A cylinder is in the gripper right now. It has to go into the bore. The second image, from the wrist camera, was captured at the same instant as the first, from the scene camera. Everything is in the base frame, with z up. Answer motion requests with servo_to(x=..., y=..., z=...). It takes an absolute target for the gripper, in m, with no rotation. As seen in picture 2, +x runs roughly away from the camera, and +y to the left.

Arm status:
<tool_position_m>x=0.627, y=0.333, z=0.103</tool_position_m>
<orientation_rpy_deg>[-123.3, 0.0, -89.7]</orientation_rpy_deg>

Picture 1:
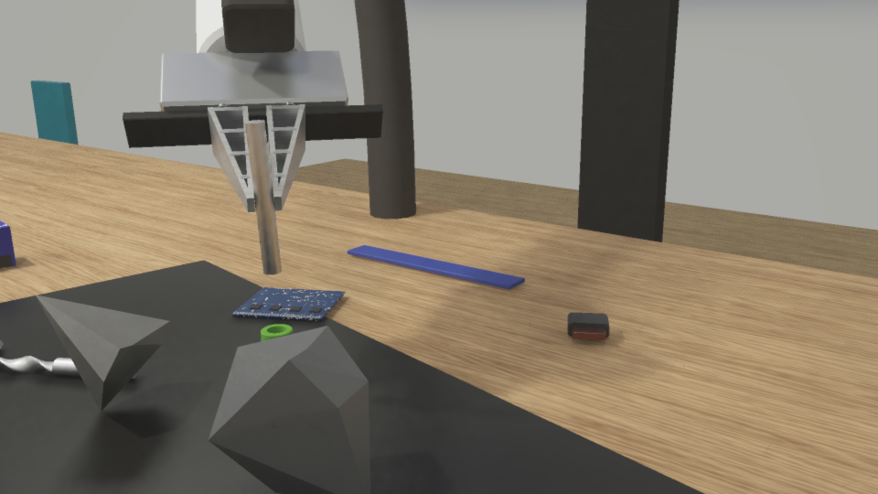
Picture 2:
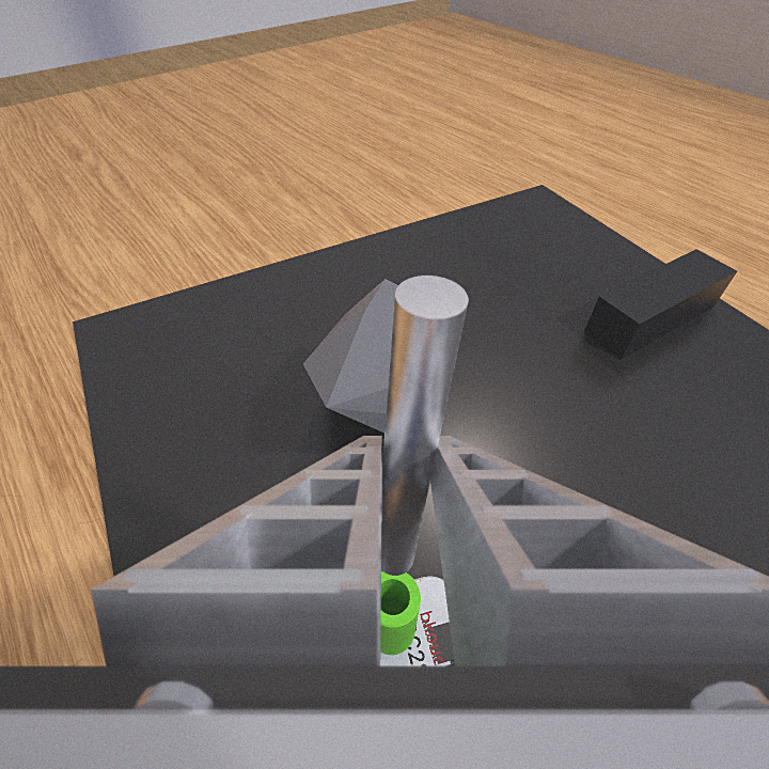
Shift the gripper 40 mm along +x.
servo_to(x=0.667, y=0.333, z=0.103)
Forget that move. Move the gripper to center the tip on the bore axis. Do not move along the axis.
servo_to(x=0.627, y=0.333, z=0.103)
